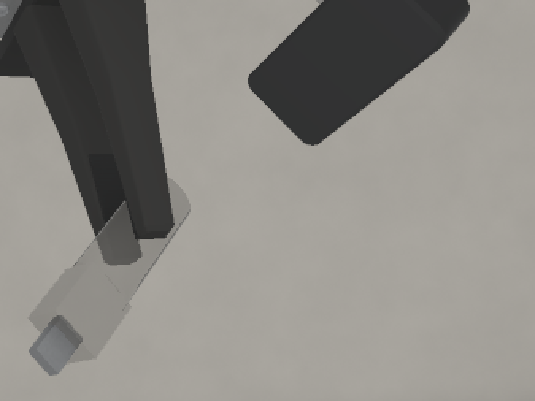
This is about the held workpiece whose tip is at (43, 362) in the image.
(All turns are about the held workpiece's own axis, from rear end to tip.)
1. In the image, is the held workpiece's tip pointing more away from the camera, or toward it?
Toward

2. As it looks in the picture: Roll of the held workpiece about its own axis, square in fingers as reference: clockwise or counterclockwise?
Clockwise

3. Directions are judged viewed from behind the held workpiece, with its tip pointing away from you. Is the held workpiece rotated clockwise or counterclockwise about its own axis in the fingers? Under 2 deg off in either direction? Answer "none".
Counterclockwise

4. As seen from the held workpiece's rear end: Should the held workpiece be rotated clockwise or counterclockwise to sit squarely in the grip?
Clockwise
